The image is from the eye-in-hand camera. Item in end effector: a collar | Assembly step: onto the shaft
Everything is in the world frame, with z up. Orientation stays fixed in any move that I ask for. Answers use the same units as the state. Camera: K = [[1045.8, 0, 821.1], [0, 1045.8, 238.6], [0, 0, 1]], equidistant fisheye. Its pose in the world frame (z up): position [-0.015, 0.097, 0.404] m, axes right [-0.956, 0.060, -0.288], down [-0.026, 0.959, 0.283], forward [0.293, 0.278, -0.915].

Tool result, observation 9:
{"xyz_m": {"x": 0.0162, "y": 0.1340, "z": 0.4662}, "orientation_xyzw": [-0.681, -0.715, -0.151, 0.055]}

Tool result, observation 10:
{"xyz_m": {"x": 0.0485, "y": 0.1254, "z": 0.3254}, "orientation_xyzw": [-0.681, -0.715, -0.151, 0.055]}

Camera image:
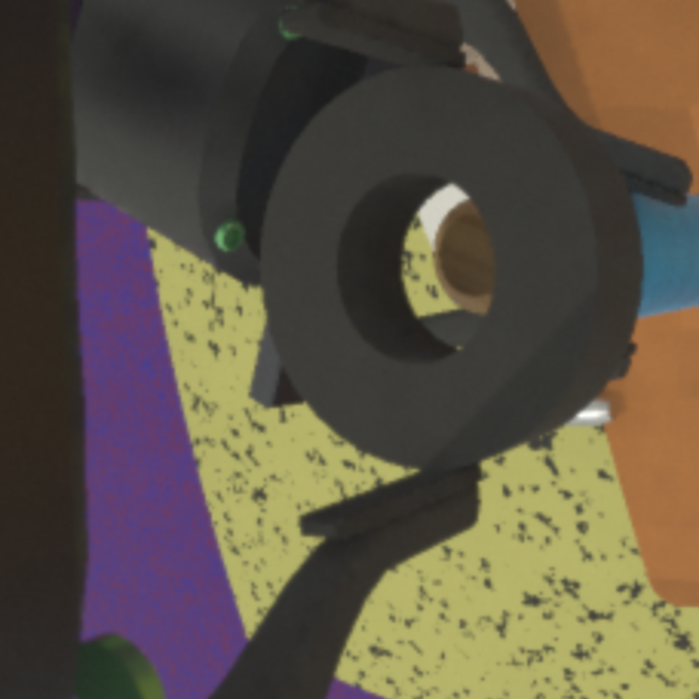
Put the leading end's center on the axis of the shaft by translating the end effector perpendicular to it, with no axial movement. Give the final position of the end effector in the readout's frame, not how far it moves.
{"x": 0.0504, "y": 0.1243, "z": 0.3253}

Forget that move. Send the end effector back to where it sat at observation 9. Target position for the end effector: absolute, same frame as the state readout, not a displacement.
{"x": 0.0162, "y": 0.1340, "z": 0.4662}
